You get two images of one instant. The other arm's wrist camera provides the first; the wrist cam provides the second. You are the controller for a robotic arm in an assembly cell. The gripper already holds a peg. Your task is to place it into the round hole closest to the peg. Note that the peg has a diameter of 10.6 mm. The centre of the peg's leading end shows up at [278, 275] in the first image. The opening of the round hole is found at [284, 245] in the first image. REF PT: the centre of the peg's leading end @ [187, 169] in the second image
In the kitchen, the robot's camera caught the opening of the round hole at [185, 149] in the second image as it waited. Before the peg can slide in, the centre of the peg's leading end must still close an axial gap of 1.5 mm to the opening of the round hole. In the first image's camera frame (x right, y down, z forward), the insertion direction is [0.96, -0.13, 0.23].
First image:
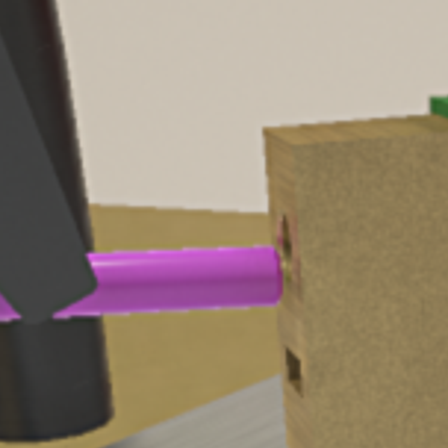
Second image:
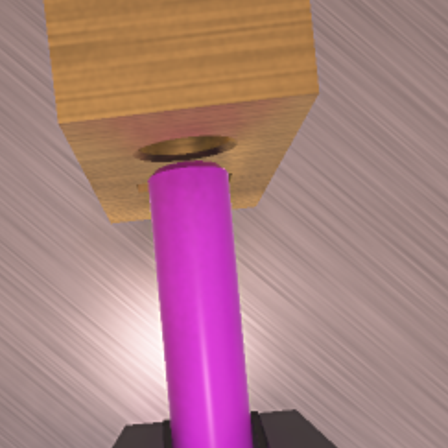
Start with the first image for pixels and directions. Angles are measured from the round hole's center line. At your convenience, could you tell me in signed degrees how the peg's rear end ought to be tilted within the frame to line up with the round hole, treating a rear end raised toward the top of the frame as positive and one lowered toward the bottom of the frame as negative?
-3°
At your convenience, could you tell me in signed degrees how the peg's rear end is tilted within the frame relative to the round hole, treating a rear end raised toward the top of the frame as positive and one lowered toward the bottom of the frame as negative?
+3°
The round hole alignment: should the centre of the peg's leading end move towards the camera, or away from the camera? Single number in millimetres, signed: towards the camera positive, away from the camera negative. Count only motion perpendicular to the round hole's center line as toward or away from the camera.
0.9
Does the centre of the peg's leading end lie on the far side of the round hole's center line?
Yes
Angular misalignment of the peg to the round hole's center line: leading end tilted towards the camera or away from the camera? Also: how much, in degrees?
1 degree towards
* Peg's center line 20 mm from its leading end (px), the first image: [166, 280]
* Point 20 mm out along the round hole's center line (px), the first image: [172, 256]
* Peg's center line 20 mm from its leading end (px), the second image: [201, 321]
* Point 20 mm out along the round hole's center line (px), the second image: [203, 308]
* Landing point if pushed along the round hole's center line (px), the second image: [186, 158]
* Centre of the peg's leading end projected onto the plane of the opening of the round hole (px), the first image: [286, 275]
